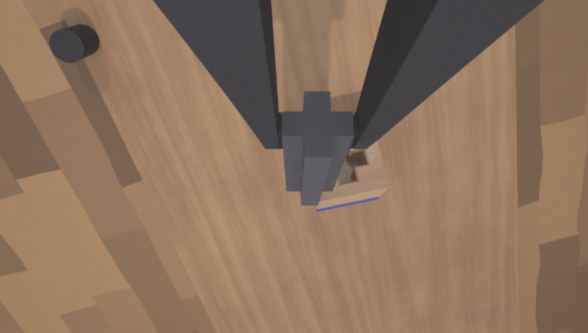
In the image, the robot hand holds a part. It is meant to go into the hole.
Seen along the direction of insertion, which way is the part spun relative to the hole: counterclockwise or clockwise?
It's spun clockwise.
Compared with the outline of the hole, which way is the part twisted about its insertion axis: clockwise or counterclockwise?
It's twisted clockwise.
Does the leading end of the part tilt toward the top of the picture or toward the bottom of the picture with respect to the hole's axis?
down
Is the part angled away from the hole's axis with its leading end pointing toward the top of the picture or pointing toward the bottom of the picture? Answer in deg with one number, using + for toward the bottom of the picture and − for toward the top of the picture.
4
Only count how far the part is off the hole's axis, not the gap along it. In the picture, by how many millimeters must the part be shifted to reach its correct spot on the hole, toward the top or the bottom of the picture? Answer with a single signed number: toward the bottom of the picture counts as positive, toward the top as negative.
-13.2 mm
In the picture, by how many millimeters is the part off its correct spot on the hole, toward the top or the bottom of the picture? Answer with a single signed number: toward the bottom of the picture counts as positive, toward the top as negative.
+13.2 mm
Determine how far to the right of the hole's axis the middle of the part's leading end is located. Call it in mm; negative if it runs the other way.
-18.6
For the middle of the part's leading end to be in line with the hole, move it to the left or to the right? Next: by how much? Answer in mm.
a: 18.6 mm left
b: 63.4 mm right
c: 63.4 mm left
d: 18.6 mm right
d
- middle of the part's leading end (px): (309, 183)
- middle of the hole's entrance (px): (343, 159)
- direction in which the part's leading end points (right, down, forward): [0.00, 0.29, 0.96]
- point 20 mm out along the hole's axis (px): (346, 150)
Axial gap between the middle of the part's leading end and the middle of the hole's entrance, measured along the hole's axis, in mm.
Hard to tell from nearly end-on: roughly 0 to 18 mm. A side view would settle it.
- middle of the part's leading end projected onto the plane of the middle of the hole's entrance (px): (309, 184)
